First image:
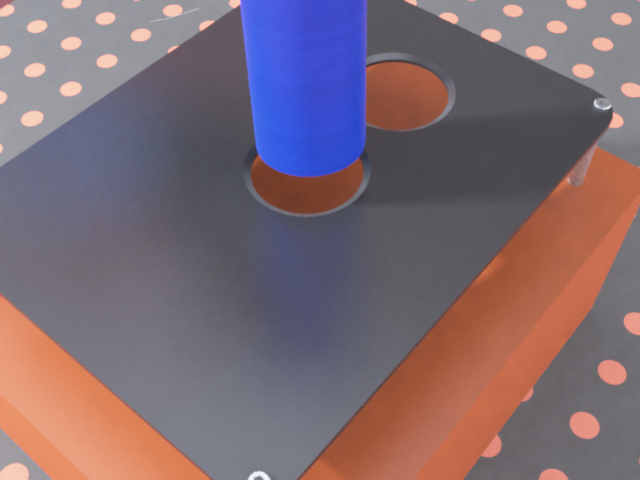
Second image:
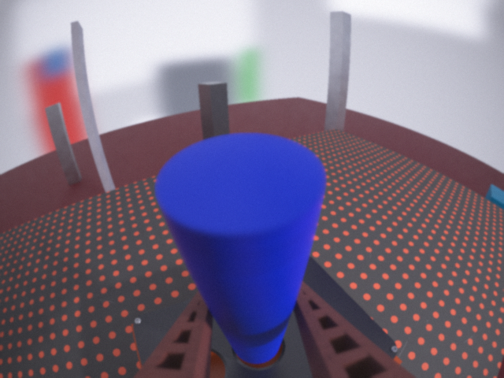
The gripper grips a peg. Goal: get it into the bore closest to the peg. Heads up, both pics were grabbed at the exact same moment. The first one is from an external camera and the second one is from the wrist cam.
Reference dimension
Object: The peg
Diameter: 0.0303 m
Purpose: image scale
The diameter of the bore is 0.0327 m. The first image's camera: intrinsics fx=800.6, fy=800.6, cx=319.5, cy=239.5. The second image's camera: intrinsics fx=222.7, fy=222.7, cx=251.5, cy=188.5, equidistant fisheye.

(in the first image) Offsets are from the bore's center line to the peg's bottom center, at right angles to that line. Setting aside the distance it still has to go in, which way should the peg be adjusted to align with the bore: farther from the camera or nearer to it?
Nearer

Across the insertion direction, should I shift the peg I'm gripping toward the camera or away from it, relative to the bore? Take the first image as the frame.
I should shift it toward the camera.

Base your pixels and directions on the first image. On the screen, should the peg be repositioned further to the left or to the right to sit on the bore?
It should be repositioned further to the left.

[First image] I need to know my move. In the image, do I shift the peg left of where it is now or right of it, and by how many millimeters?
Left of it, 1 mm

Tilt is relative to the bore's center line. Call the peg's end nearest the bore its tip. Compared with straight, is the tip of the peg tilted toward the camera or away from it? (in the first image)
The tip is tilted 6° toward the camera.

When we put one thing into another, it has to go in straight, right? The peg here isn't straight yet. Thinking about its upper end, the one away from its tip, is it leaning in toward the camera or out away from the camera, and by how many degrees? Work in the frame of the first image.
Out away from the camera, 6 degrees.

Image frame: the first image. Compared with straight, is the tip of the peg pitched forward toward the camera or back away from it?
The tip is pitched forward toward the camera.
